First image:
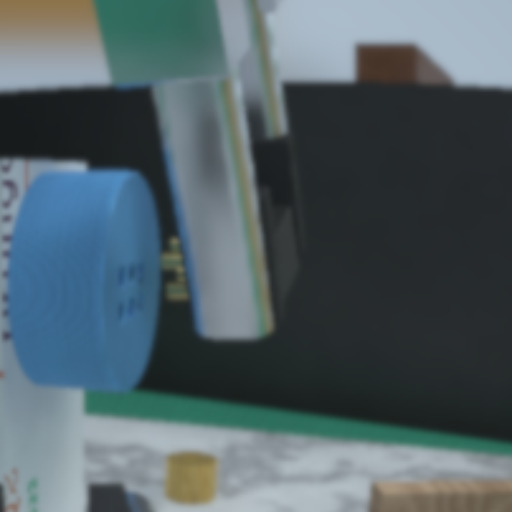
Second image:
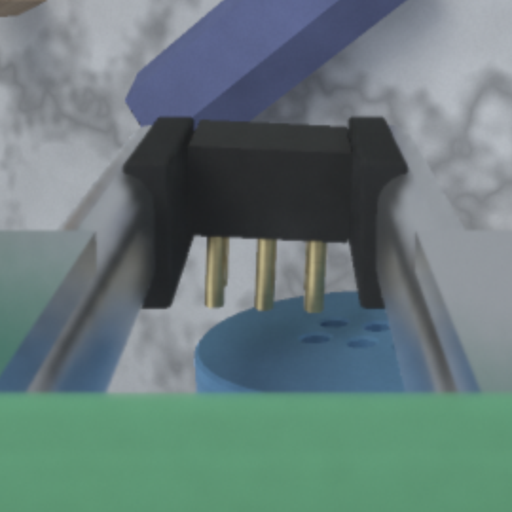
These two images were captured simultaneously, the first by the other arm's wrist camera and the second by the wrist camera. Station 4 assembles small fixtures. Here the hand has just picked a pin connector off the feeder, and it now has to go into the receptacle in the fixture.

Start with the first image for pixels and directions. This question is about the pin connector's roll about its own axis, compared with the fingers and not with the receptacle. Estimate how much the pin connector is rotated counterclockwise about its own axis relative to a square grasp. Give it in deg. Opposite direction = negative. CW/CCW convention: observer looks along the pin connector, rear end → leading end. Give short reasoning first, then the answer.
Across its leading end, its midline runs from (172, 242) to (179, 278)
Square in the fingers, that would run from (172, 242) to (180, 278)
So it's rolled about 0°
So: 0

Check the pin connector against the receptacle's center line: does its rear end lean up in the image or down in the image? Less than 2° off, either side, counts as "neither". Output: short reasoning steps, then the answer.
Leading end at (176, 260)
20 mm back along its center line: (254, 260)
If it were straight, that would be at (256, 264)
The difference has a component of 4.1 px up in the image
At about 4.16 px/mm, that's 4.1 / 4.16 = 1.0 mm
Its rear end leans asin(1.0 / 20) = 3° that way, so its leading end points down in the image
So: up

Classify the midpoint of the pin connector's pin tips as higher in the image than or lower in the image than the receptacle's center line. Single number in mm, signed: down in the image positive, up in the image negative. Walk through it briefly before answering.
Leading end at (176, 260), receptacle at (131, 291)
Gap along the axis ≈ 6.9 mm
Pushed straight in, it lands at (148, 259)
Its miss has a component of 32.4 px up in the image
Scale that way ≈ 4.15 px/mm
Offset = 32.4 / 4.15 = 7.8 mm
So: -7.8

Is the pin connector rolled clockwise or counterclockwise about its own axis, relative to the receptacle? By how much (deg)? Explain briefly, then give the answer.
Across its leading end, its midline runs from (172, 242) to (179, 278)
Matched to the receptacle, that would run from (175, 240) to (177, 281)
So it's rolled about 24° counterclockwise
So: 24° counterclockwise

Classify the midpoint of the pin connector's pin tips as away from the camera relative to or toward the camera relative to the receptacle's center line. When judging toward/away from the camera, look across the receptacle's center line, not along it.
away

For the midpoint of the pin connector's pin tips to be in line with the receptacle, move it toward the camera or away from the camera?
toward

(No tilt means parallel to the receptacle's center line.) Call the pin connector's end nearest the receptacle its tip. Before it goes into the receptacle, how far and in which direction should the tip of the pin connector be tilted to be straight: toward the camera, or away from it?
9° toward the camera

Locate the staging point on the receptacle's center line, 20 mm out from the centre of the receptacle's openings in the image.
(216, 295)

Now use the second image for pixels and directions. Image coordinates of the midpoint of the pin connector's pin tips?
(264, 296)

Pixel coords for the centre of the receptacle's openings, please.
(370, 333)

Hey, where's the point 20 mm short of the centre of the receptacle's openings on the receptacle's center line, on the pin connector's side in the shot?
(363, 212)

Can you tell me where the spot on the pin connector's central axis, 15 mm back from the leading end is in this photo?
(268, 208)

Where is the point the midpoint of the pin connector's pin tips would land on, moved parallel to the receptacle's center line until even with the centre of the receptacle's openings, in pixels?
(267, 337)
